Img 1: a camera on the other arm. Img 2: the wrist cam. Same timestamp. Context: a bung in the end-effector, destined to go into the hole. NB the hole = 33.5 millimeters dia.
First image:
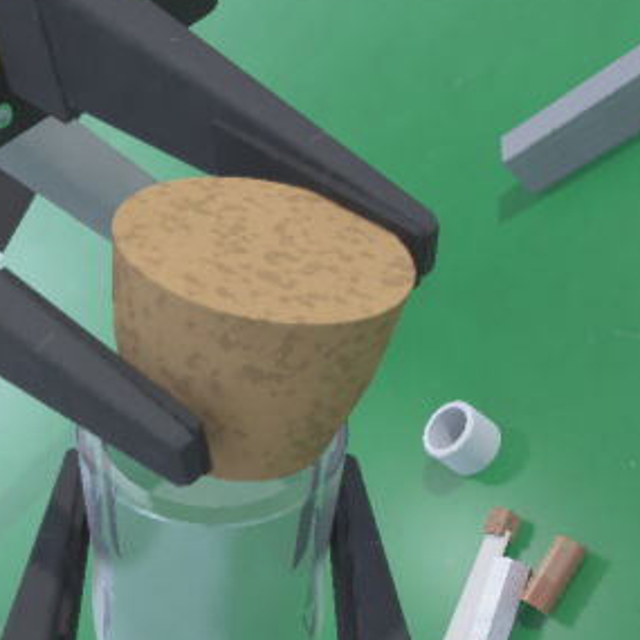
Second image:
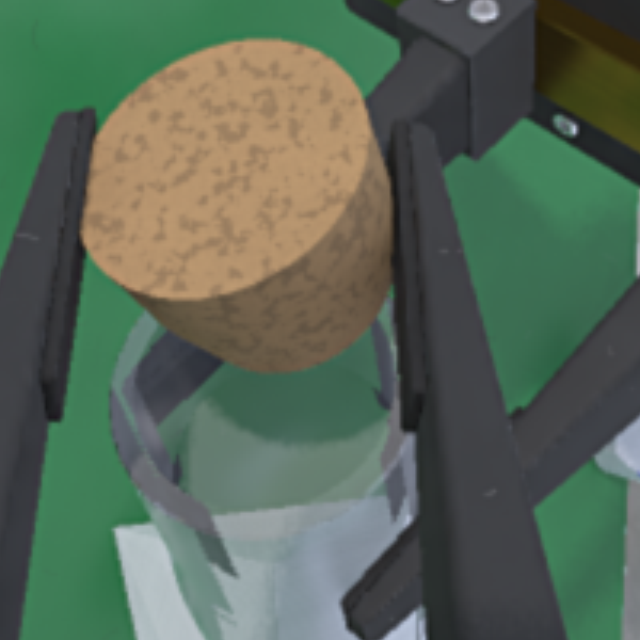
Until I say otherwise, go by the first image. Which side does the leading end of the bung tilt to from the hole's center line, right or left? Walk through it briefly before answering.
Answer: Leading end at [231, 412]
20 mm back along its center line: [258, 278]
If it were straight, that would be at [236, 290]
The difference has a component of 21.3 px right
At about 8.68 px/mm, that's 21.3 / 8.68 = 2.5 mm
Its rear end leans asin(2.5 / 20) = 7° that way, so its leading end points left
Final answer: left
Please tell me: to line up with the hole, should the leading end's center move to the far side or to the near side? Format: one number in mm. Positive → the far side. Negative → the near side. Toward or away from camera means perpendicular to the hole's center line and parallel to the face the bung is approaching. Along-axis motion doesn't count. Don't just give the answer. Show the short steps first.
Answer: The first image: leading end at [231, 412], hole at [212, 416]
The second image: leading end at [291, 273], hole at [263, 380]
Let g be the gap along the axis, d the offset away from the first image's camera, and s the offset to the right in the first image
s ≈ 2.5 mm
In the first image it looks 0.6 mm out along the axis: 0.69 g + 0.72 d - 0.01 s = 0.6
In the second image it looks 11.0 mm out along the axis: 0.49 g - 0.4 d + 0.78 s = 11.0
Solving: g = 10.8 mm, d = -9.4 mm
Final answer: 9.4
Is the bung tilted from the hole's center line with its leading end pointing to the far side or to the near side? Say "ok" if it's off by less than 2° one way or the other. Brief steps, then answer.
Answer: If it were straight, the bung would be seen about 44° from end-on
It's seen about 53° from end-on
Its rear end leans 53 - 44 = 9° to the far side, so its leading end points to the near side
Final answer: near side
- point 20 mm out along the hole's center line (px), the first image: [215, 310]
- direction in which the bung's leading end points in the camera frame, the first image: [-0.15, 0.78, 0.61]
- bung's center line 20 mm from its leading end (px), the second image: [234, 183]
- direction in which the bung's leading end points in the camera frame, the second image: [0.33, 0.64, 0.70]
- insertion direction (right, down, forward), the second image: [0.14, 0.68, 0.72]
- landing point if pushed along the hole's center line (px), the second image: [302, 318]
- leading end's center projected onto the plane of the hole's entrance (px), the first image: [228, 466]
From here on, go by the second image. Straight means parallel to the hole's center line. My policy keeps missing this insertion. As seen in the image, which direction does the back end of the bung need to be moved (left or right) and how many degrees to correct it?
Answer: Right, 11 degrees
